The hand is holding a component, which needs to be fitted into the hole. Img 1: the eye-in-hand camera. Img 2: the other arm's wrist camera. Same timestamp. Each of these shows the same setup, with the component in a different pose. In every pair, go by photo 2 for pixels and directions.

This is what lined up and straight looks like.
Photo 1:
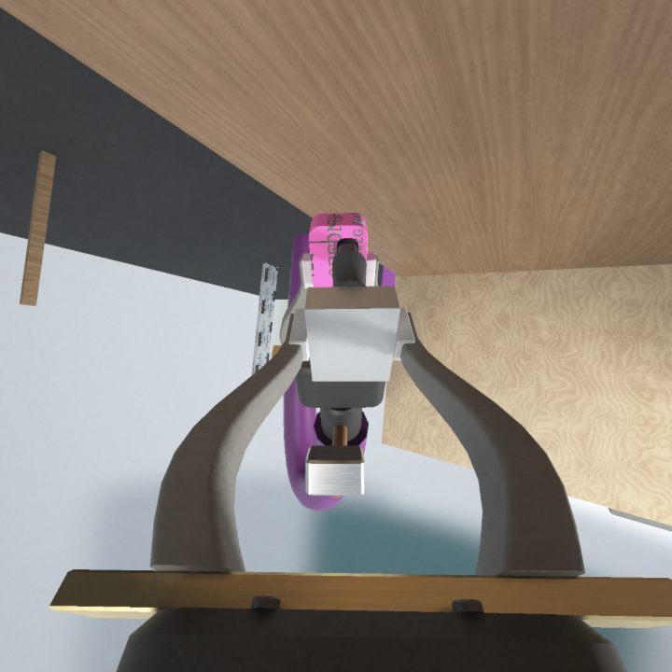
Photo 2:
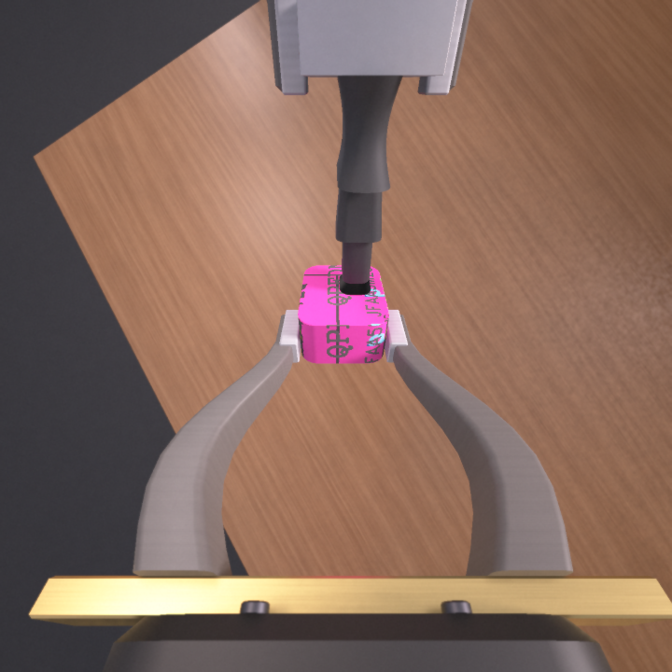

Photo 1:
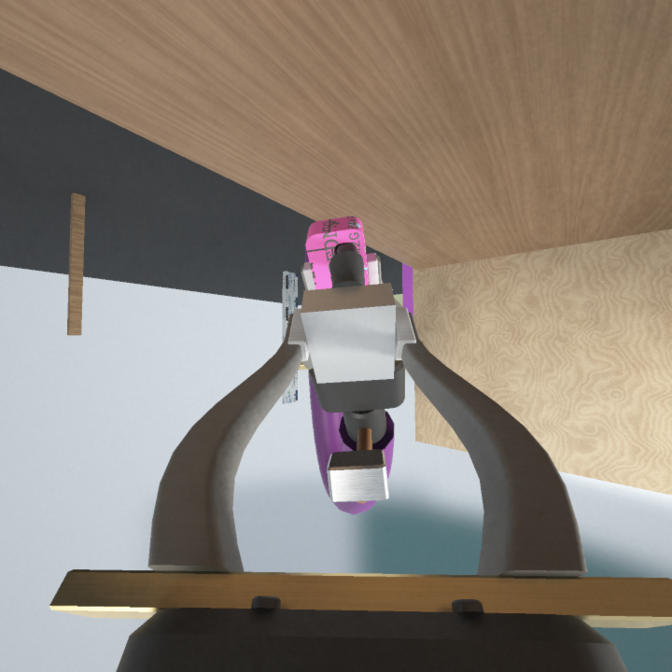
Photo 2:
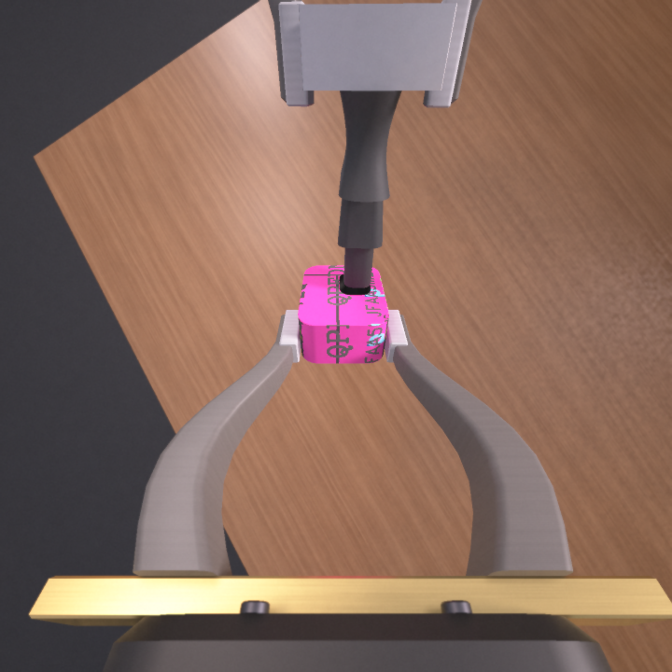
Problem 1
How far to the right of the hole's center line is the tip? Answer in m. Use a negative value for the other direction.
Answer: +0.0009
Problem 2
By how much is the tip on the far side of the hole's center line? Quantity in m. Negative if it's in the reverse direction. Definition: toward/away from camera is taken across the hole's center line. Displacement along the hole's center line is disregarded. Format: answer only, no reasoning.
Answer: +0.0014
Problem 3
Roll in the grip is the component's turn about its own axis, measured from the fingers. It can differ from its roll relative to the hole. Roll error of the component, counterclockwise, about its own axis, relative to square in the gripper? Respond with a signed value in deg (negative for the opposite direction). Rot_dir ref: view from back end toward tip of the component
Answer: +5.2
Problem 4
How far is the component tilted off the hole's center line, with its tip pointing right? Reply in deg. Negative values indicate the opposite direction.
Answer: 0.0
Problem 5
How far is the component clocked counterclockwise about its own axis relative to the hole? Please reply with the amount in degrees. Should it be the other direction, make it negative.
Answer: -2.4
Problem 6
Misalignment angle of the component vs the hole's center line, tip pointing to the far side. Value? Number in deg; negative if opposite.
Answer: 0.0

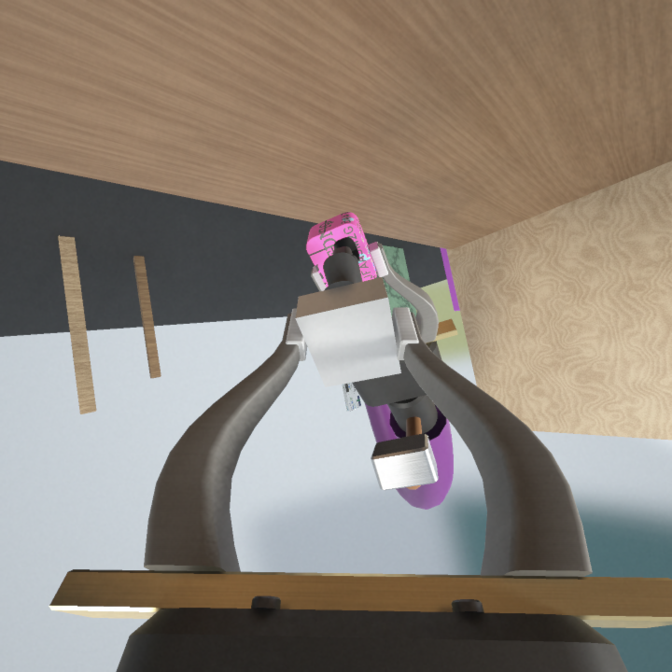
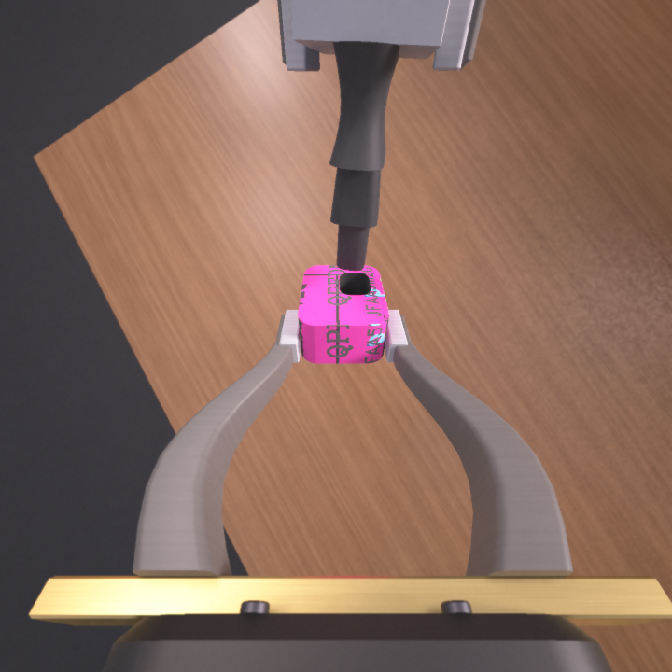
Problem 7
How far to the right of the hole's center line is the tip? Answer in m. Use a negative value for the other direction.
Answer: -0.0018
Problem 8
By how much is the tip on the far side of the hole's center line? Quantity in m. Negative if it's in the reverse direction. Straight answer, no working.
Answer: +0.0006
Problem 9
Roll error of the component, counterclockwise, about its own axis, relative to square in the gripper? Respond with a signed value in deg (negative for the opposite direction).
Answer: +13.3
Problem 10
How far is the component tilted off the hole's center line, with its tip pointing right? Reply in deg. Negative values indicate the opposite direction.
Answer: -2.5
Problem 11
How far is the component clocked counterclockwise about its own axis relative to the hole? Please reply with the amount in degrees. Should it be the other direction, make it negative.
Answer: -9.2
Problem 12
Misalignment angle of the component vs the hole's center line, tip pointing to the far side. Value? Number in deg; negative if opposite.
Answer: -0.4
